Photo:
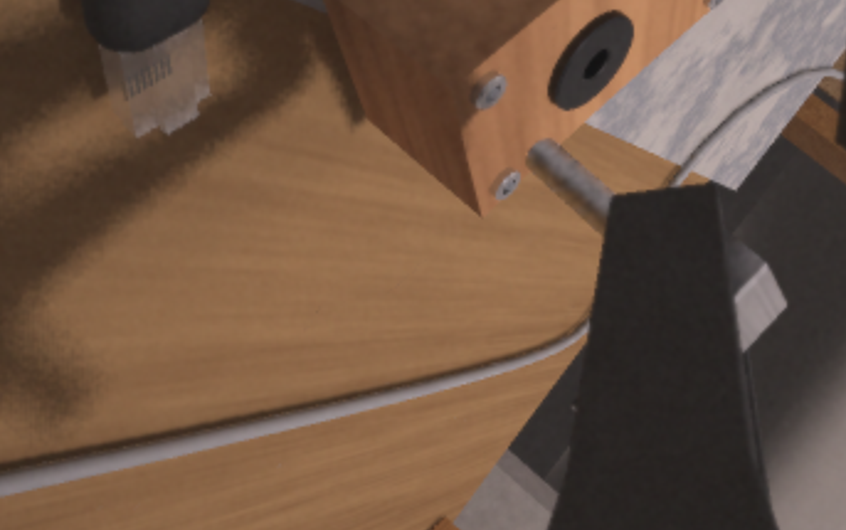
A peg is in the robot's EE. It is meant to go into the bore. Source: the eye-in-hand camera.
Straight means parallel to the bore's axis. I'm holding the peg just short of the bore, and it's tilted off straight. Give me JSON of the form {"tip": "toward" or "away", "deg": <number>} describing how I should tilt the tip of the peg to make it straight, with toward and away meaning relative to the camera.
{"tip": "toward", "deg": 14}
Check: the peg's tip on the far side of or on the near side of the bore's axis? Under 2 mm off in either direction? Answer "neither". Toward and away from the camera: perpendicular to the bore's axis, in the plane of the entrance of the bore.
Near side
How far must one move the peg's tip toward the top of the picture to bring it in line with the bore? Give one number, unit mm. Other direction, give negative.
15.3
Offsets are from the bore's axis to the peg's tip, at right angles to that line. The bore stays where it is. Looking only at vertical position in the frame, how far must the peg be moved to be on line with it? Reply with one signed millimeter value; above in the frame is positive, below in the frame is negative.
+15.3 mm
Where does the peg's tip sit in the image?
(539, 153)
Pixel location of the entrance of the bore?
(597, 65)
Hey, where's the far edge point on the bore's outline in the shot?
(602, 70)
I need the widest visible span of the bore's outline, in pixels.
37 px
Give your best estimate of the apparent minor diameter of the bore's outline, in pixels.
14 px
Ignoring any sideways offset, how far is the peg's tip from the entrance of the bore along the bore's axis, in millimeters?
10.5 mm
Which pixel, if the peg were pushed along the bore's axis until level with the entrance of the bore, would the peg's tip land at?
(485, 110)
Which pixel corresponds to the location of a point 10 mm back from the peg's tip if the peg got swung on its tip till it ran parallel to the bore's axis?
(593, 196)
